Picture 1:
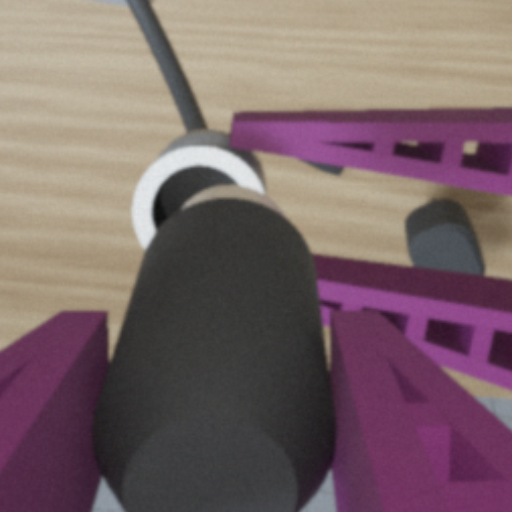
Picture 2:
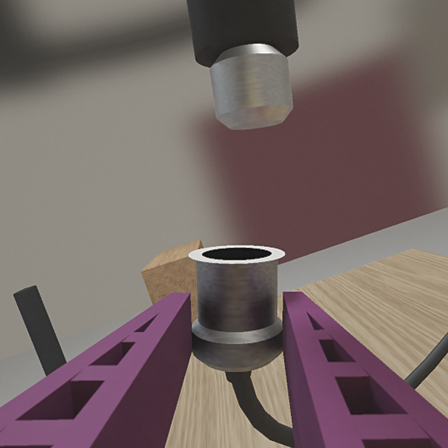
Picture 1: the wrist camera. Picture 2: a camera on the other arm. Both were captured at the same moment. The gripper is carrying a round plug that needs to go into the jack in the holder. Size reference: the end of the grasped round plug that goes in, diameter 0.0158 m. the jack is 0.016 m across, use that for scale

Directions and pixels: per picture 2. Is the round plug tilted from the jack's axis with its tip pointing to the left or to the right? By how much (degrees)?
Right, 7 deg

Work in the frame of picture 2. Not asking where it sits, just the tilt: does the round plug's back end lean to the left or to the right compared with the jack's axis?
Left

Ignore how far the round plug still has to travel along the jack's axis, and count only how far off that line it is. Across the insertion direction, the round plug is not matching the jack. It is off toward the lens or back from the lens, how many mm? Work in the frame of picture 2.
Toward the lens, 6 mm.
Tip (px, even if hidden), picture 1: (232, 235)
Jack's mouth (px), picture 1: (200, 212)
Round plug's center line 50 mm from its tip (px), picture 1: (211, 471)
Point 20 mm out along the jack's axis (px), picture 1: (189, 245)
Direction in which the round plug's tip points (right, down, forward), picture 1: [-0.02, -0.28, 0.96]
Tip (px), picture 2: (256, 125)
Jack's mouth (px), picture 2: (237, 253)
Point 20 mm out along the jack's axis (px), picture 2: (236, 164)
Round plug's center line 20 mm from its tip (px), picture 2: (243, 22)
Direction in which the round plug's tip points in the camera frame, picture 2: [0.13, 0.98, 0.15]
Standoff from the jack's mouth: 28 mm
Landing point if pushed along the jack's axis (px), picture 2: (256, 258)
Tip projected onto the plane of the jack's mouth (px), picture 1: (238, 191)

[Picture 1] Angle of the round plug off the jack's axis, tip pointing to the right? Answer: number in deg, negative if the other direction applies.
0
